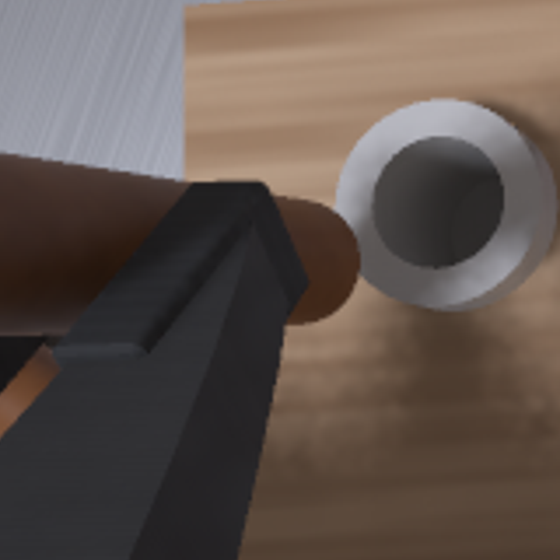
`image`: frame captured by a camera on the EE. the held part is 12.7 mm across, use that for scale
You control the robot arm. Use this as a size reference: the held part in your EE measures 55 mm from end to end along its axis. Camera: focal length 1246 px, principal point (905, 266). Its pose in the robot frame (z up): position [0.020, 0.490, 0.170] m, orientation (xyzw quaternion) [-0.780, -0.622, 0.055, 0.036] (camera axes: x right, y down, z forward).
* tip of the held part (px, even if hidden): (306, 262)
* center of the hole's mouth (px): (437, 201)
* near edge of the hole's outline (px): (500, 222)
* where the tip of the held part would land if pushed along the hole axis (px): (363, 276)
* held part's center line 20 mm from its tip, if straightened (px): (187, 233)
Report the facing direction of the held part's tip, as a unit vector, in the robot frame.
[-0.10, 0.01, -1.00]
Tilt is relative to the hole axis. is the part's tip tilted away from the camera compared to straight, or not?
yes
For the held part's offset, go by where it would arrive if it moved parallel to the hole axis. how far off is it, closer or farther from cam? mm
farther, 5.0 mm
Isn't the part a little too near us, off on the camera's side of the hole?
No
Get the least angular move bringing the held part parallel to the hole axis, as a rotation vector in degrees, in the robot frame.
[-1, -6, 0]
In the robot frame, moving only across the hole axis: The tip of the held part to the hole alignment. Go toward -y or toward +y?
+y
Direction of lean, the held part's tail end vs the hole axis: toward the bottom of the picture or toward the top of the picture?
down
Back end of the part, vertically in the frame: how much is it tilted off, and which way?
5°, down
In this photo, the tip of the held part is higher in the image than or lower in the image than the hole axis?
lower
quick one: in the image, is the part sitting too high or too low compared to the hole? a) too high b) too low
b
